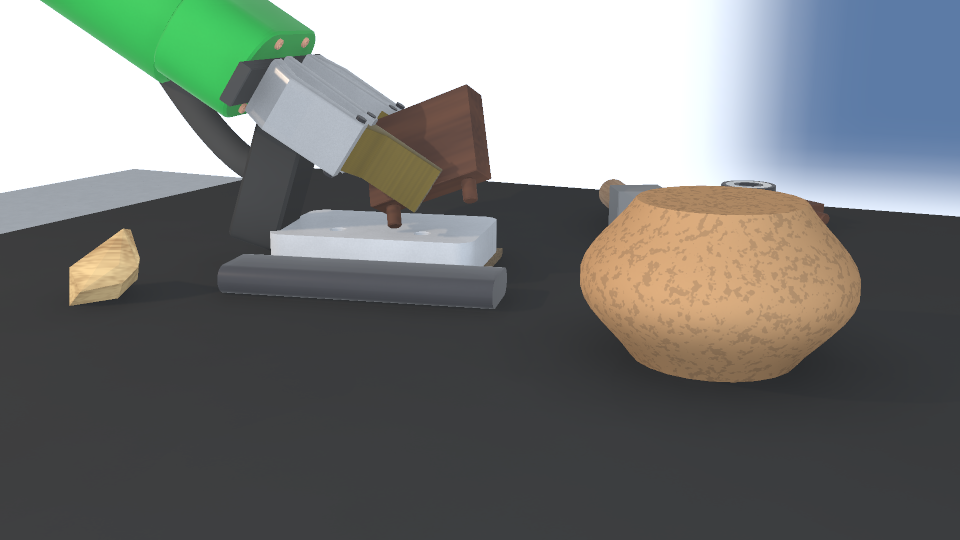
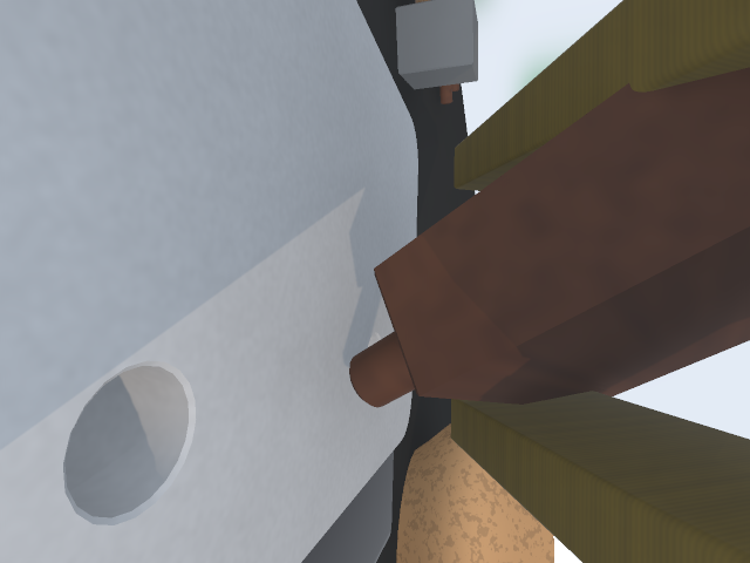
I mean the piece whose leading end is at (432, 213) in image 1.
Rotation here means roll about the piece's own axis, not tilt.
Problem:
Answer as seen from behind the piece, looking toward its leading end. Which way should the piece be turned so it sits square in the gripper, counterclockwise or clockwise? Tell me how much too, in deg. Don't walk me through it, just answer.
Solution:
counterclockwise, 15 degrees
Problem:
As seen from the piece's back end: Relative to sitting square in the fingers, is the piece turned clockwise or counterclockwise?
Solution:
clockwise
